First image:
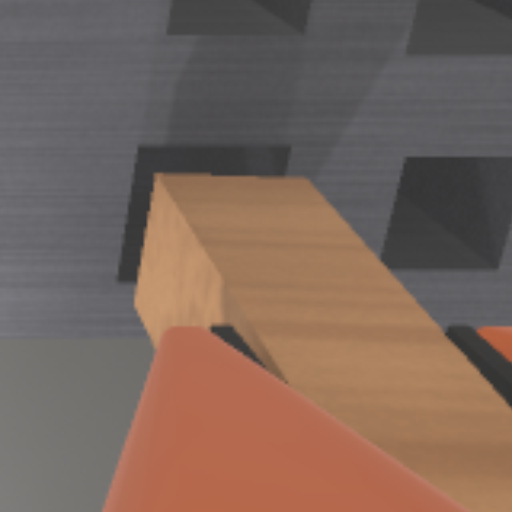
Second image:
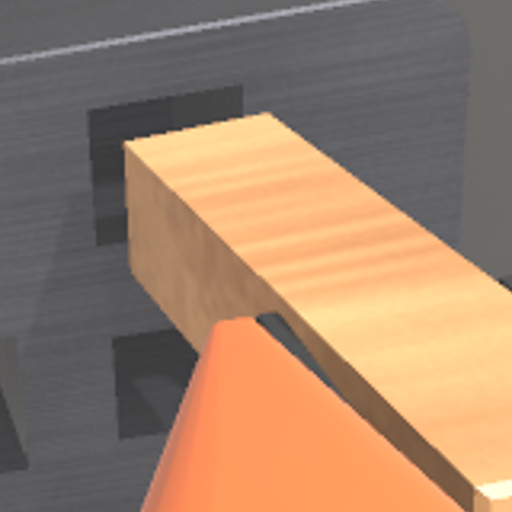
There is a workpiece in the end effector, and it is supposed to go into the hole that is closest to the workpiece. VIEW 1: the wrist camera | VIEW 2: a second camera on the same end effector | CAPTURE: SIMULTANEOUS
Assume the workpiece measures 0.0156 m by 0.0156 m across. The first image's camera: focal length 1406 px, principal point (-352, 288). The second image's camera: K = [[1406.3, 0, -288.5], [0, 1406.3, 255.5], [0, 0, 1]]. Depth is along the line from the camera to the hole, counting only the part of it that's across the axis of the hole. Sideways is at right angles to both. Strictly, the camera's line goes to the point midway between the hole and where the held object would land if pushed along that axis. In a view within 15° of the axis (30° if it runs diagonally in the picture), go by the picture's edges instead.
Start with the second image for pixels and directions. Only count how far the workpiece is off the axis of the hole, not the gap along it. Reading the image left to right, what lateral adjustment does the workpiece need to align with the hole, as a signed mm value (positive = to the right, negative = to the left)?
-0.9 mm
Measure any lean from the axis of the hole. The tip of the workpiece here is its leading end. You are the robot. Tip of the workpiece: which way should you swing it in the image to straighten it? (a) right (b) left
a
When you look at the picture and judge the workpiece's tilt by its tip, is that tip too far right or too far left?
The tip is too far left.
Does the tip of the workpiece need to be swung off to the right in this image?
Yes.
